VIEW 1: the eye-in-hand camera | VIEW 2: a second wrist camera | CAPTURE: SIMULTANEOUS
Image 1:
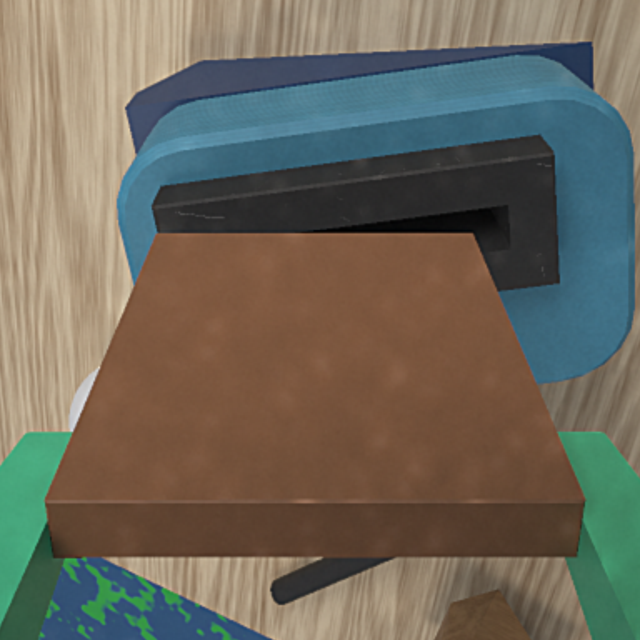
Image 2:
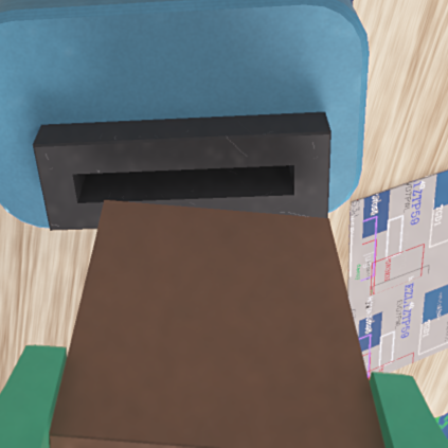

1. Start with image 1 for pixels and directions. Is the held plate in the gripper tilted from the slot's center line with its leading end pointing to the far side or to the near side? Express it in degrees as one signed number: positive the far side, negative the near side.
-0.2

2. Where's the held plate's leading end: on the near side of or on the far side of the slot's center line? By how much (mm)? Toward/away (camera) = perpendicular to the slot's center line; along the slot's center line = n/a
near side, 3 mm

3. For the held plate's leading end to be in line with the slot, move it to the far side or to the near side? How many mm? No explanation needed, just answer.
far side, 3 mm

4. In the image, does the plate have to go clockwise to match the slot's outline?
No.

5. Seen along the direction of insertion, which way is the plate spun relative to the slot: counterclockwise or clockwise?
It's spun clockwise.
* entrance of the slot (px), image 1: x=359, y=246
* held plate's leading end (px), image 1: x=314, y=252
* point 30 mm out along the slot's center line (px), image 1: x=373, y=363
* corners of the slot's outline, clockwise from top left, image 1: x=207, y=244, x=508, y=204, x=511, y=249, x=216, y=287
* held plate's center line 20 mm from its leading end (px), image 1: x=314, y=331
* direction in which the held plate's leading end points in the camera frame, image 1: [0.00, -0.37, 0.93]
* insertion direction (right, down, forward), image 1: [0.00, -0.37, 0.93]
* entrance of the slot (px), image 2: x=183, y=184
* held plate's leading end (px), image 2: x=215, y=221
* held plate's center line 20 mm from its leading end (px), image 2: x=215, y=296
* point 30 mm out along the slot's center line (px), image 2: x=176, y=292
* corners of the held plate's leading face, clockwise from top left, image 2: x=104, y=199, x=329, y=217, x=323, y=242, x=103, y=224
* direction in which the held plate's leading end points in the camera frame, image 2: [0.04, -0.48, 0.87]
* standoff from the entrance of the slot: 7 mm
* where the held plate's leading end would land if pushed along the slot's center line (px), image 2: x=215, y=198
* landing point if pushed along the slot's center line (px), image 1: x=314, y=230
